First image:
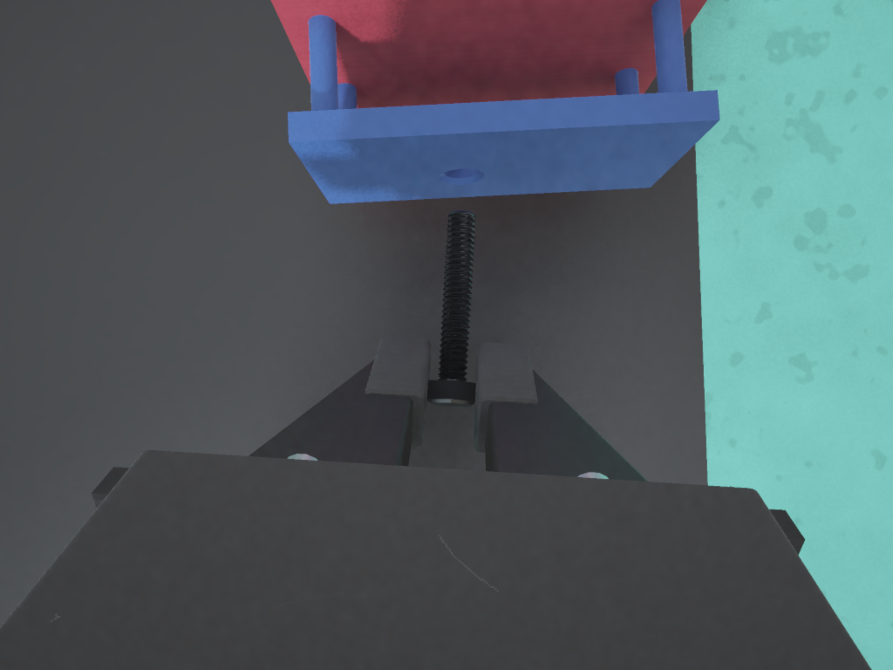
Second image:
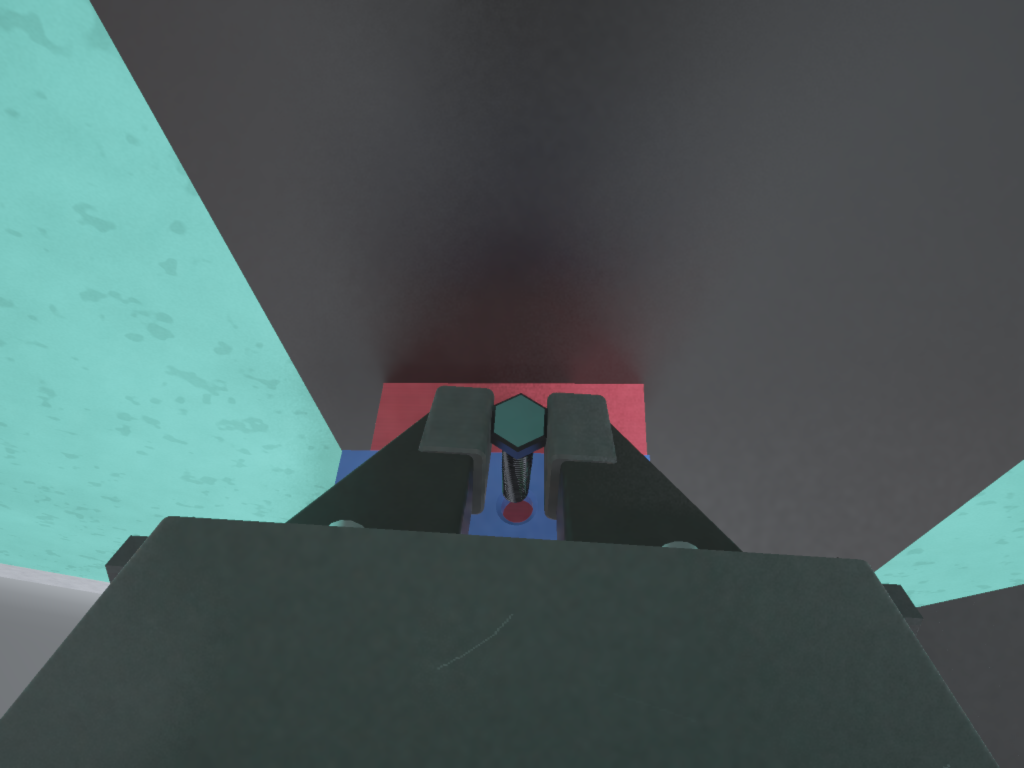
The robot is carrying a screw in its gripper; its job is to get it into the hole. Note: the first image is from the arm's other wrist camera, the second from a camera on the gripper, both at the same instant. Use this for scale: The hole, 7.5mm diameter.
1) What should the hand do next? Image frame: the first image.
Tilt the screw's rear end 6 degrees right and 7 degrees farther from the camera, pivoting on its tip. Then slide it straight in.
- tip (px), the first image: (461, 215)
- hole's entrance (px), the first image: (461, 177)
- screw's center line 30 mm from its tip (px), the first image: (453, 355)
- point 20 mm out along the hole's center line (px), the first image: (466, 270)
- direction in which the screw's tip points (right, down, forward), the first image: [0.06, -0.98, 0.19]
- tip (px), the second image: (515, 490)
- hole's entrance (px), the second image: (516, 505)
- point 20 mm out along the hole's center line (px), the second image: (508, 467)
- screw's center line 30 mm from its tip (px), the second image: (518, 441)
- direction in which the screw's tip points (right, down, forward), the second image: [-0.01, 0.43, 0.90]
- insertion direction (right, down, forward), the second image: [0.09, 0.54, 0.84]
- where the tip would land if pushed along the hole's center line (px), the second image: (518, 505)
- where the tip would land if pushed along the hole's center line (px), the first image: (460, 177)
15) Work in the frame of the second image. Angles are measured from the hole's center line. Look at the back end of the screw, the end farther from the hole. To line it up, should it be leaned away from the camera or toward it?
Away
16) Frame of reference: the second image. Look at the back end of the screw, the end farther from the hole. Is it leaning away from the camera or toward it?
Toward it
